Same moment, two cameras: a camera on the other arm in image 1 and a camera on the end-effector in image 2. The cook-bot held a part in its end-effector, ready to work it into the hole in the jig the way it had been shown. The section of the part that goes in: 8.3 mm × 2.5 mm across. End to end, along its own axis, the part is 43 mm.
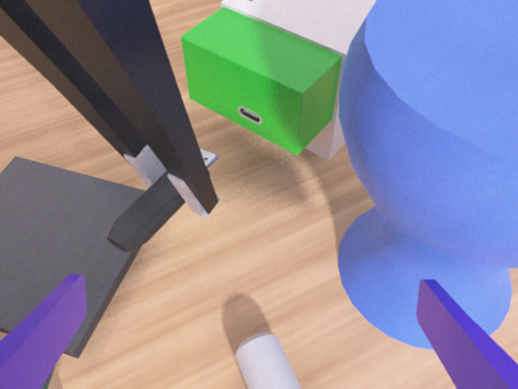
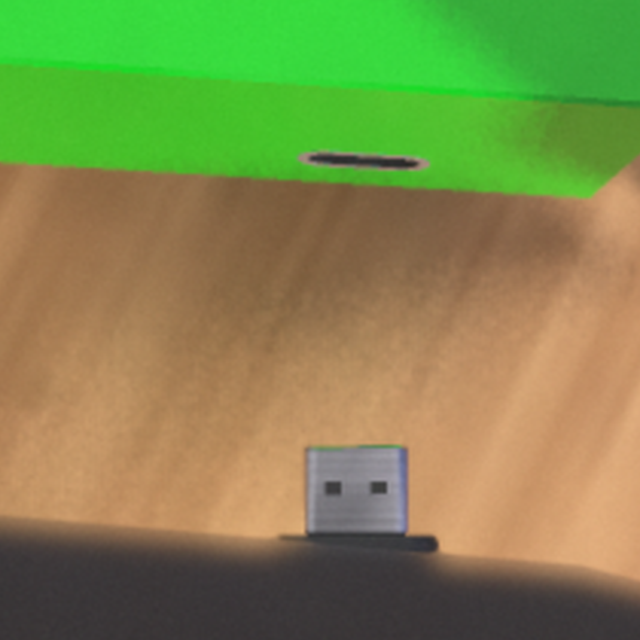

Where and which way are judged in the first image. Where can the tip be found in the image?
[208, 153]

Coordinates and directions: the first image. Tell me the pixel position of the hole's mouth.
[249, 115]

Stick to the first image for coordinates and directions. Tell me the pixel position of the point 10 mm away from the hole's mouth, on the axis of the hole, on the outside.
[232, 130]

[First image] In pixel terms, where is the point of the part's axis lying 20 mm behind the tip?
[169, 192]

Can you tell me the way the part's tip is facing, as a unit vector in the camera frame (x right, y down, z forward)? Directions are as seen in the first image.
[0.58, -0.66, 0.48]

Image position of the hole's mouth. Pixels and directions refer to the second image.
[364, 160]

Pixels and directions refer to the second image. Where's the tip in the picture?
[356, 446]

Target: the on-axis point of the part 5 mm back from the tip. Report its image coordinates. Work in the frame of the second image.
[356, 509]

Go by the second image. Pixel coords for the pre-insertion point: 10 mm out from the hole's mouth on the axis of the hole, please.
[361, 287]

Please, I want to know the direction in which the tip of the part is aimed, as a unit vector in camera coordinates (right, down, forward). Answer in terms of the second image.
[0.00, -1.00, -0.02]

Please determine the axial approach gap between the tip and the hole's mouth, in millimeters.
22.5

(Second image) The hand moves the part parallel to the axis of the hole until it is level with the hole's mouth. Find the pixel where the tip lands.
[362, 163]

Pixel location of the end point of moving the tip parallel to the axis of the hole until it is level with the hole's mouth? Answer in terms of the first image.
[249, 117]

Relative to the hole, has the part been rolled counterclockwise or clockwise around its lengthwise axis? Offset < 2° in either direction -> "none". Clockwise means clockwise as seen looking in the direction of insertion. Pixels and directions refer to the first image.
counterclockwise

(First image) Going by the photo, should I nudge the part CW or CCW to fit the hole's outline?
Nudge it 10° CW.

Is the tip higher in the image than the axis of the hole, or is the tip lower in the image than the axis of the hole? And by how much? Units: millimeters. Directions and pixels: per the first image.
0.5 mm lower

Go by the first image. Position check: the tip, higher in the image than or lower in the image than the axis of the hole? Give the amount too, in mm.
0.5 mm lower

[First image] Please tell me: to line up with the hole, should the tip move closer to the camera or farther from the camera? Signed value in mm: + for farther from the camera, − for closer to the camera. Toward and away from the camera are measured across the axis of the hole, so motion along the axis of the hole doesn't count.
-0.8

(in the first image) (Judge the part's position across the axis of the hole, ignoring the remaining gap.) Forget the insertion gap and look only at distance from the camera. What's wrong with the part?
Too far from the camera.

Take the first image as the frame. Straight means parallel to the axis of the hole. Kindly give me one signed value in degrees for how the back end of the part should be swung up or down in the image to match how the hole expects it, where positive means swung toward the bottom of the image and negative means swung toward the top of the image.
-3°

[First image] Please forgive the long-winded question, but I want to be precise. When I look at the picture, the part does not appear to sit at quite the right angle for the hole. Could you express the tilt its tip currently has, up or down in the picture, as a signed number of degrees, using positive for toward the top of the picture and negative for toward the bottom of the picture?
+3°
